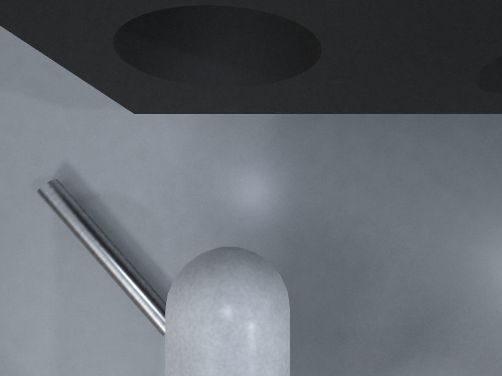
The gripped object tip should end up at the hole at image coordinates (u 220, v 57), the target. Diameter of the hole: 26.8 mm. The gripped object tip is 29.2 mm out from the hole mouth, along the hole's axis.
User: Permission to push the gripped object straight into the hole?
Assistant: Not yet. Shift the gripped object 1.3 mm left and 23.7 mm closer to the camera. Then push it straight in.
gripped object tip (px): (228, 248)
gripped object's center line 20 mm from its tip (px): (228, 347)
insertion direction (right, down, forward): [0.00, -1.00, -0.01]
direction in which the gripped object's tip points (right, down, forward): [0.00, -1.00, -0.01]
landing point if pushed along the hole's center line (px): (228, 102)
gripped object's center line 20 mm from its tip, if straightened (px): (228, 347)
